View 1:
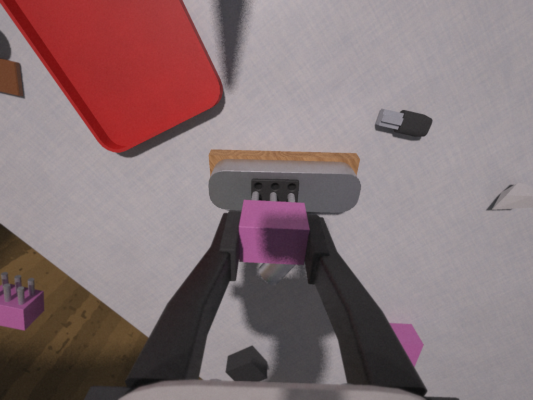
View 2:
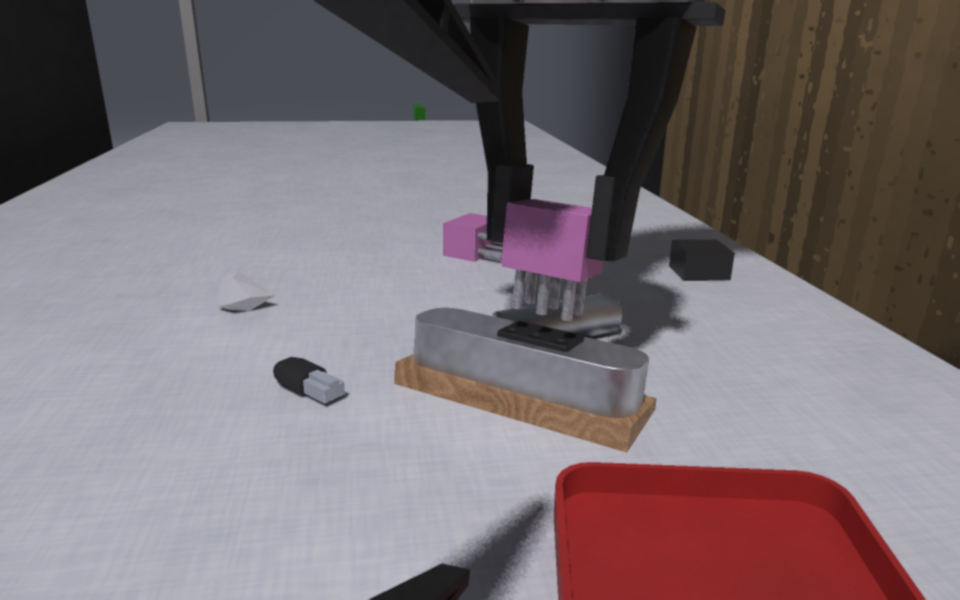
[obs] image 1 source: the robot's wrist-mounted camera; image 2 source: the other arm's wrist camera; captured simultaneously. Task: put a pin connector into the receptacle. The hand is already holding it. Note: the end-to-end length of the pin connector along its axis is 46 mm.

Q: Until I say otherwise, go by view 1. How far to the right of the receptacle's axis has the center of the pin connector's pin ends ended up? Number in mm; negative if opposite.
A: -2

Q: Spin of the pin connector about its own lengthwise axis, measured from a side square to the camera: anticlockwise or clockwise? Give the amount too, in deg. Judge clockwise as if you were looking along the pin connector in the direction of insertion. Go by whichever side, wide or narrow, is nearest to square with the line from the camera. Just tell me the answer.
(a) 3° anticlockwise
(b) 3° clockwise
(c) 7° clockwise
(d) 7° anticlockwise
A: b

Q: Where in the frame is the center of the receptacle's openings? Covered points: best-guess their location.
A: [274, 194]

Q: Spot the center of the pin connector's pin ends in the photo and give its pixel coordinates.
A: [272, 202]

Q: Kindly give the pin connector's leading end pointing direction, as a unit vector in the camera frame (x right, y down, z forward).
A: [0.02, -0.51, 0.86]

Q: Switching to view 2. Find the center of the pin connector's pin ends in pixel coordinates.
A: [547, 310]

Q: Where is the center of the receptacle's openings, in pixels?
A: [541, 332]

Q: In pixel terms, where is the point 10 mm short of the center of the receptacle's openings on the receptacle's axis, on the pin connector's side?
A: [543, 311]

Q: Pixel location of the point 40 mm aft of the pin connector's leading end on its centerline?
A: [557, 221]

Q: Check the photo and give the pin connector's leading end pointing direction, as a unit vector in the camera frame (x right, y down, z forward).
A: [-0.08, 0.96, 0.28]

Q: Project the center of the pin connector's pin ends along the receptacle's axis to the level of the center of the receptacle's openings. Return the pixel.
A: [545, 333]

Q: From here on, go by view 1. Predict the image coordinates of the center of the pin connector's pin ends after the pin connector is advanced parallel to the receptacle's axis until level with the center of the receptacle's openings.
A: [272, 195]
